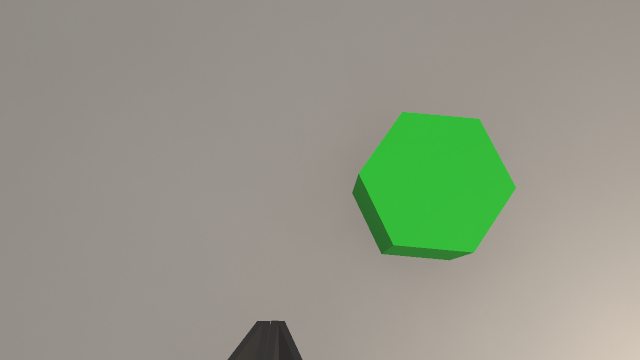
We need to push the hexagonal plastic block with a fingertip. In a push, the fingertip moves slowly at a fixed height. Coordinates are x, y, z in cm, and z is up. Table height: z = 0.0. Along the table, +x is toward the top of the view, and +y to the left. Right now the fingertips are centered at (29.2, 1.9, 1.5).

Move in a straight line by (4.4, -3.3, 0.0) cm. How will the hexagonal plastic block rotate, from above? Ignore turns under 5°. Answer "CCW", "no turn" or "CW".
CW

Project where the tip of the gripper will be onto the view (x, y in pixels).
(409, 163)

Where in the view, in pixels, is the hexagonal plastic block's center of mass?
(427, 190)

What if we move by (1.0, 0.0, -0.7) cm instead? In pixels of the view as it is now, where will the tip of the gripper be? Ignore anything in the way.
(274, 305)
